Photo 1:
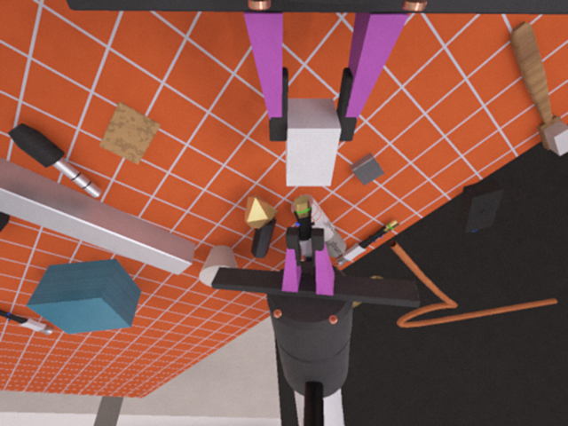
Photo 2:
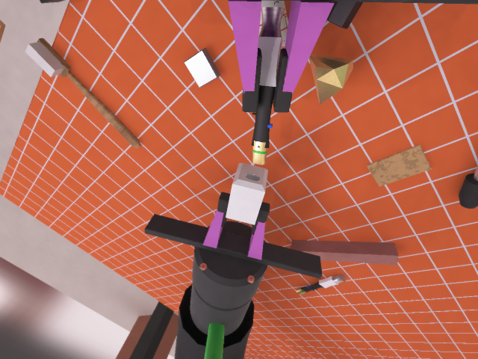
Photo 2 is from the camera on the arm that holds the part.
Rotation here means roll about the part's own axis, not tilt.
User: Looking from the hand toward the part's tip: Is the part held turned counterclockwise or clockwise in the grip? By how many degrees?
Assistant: clockwise, 23 degrees
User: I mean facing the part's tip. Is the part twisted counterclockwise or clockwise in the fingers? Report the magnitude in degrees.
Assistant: counterclockwise, 23 degrees
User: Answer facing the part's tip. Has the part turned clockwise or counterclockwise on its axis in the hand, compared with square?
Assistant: counterclockwise
